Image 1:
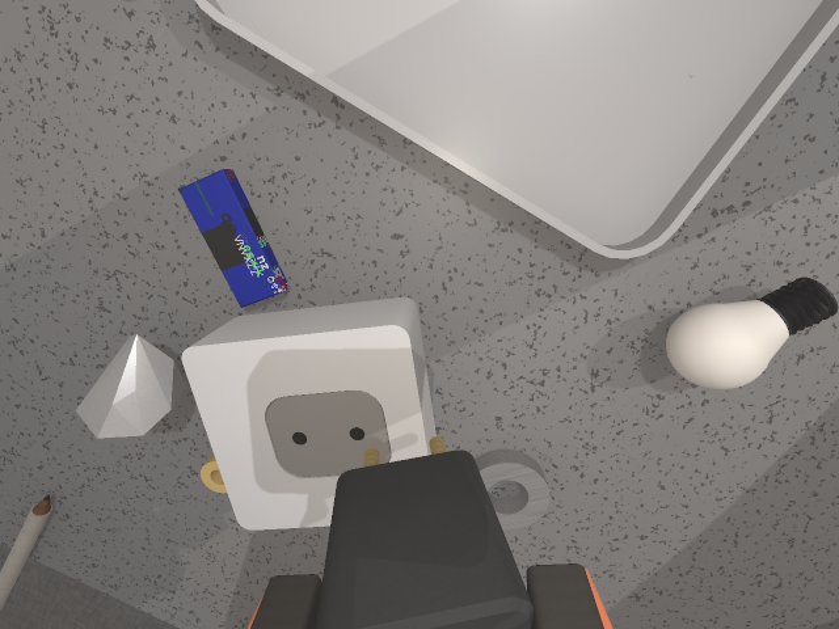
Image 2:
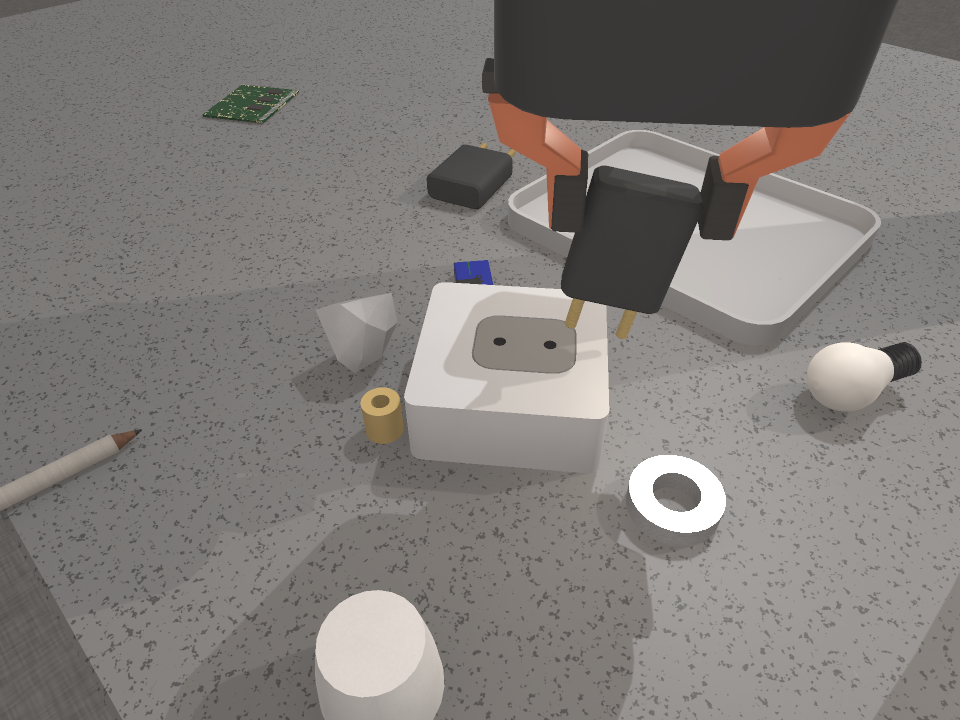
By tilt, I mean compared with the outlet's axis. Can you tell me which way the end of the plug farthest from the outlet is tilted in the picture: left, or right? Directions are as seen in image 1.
Right
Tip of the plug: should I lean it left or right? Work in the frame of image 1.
Right.
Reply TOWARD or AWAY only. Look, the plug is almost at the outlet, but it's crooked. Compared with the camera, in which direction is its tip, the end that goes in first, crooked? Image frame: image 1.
AWAY
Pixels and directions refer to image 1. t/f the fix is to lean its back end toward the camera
false
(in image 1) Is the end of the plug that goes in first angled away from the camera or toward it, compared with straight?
away
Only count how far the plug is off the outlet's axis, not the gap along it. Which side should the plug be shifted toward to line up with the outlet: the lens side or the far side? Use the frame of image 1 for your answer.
the far side
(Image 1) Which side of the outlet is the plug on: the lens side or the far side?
the lens side
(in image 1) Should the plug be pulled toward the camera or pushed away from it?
pushed
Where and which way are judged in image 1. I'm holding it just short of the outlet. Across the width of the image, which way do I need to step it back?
To the left.
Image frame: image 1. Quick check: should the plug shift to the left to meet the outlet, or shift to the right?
It should shift to the left.
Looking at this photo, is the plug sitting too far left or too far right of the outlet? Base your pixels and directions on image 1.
It's sitting too far right.
